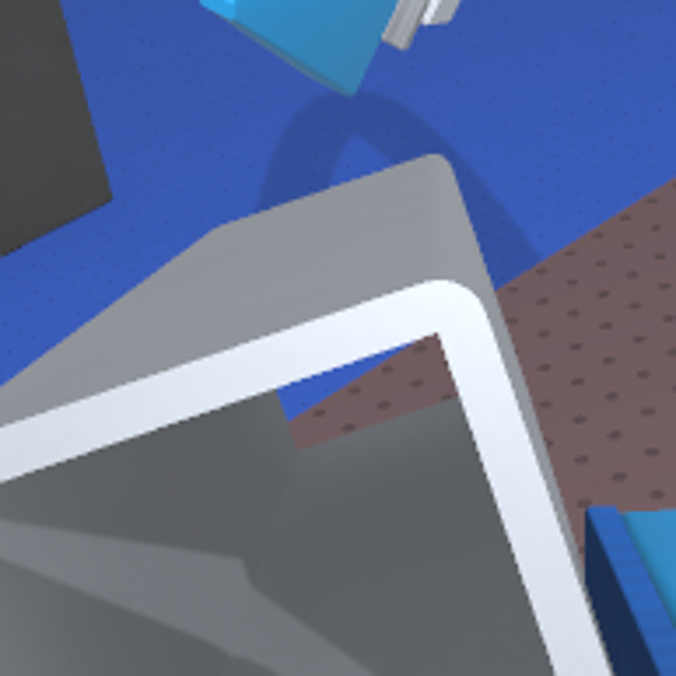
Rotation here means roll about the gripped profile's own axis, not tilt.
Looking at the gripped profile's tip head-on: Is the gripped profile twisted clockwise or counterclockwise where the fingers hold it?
clockwise
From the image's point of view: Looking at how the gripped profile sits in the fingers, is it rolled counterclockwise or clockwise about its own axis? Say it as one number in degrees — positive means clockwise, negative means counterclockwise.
-17
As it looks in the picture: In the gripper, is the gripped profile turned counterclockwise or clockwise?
counterclockwise
